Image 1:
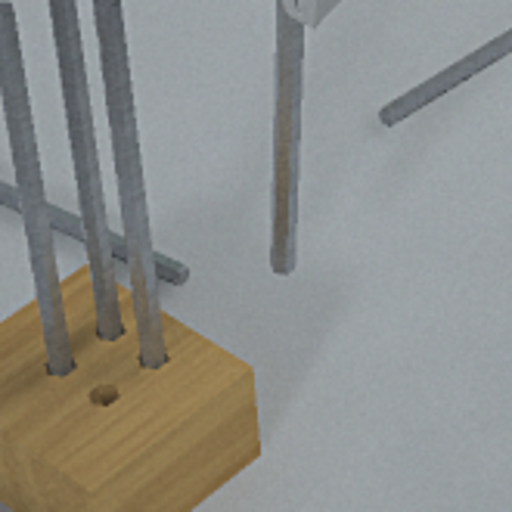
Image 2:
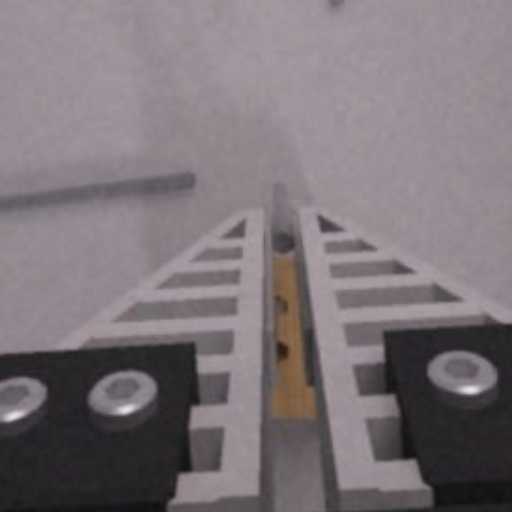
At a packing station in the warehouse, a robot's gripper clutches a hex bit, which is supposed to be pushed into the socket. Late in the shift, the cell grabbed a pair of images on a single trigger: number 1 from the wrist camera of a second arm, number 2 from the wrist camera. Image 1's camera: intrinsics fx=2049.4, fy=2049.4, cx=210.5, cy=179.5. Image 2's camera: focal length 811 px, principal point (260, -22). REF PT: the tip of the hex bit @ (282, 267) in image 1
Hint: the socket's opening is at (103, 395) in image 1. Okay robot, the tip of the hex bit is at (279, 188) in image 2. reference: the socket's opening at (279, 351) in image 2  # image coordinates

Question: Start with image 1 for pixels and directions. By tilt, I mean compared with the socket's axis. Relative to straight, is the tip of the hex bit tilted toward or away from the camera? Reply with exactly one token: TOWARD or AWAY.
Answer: AWAY

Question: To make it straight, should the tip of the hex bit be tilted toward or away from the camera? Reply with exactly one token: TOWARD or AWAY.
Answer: TOWARD

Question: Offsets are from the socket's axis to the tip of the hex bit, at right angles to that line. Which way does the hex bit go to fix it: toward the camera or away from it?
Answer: Toward the camera, 20.3 mm.

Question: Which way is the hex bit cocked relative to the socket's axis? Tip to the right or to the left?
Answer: left

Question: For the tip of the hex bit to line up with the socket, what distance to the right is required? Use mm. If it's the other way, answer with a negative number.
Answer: -25.1

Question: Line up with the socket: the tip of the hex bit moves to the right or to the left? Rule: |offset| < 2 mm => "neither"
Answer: left

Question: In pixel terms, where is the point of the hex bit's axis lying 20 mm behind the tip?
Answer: (285, 163)

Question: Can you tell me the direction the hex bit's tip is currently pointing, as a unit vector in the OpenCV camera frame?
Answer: [0.01, 0.69, 0.72]

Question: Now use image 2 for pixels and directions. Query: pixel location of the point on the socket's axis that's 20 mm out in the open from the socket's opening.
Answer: (263, 381)

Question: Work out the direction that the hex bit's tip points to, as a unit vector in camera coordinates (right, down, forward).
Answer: [0.02, 0.13, 0.99]

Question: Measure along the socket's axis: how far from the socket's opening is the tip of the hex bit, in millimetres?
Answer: 0.4 mm

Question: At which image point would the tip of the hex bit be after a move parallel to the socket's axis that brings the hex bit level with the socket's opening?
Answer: (280, 188)

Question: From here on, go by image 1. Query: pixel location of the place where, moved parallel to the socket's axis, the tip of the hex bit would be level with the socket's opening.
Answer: (282, 269)

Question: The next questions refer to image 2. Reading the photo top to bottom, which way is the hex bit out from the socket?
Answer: Toward the top

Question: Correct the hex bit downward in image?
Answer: Yes
